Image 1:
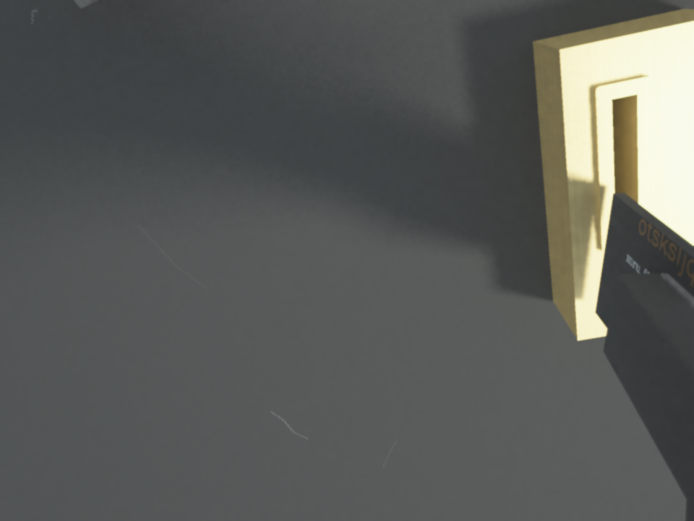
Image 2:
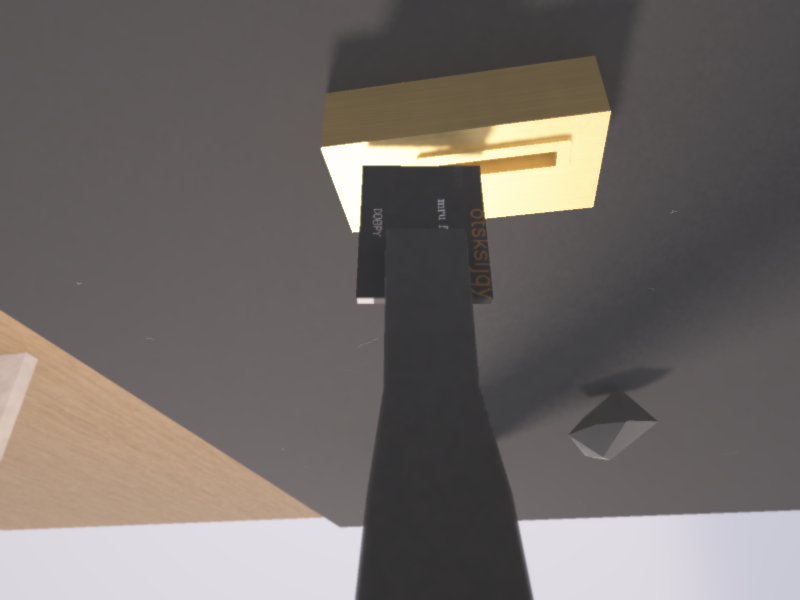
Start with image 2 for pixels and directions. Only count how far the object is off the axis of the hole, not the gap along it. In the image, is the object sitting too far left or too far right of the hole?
Left
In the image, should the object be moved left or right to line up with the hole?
Right
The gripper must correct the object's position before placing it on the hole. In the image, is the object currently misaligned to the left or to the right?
To the left
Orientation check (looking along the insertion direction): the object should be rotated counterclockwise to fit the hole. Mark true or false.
True
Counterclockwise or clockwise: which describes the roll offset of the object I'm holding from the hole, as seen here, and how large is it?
Clockwise, 10°.
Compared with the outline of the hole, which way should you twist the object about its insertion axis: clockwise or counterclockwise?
Twist it counterclockwise.
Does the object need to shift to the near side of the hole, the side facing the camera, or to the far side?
far
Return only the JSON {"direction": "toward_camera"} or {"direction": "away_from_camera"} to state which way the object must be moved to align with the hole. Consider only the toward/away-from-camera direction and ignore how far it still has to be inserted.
{"direction": "away_from_camera"}
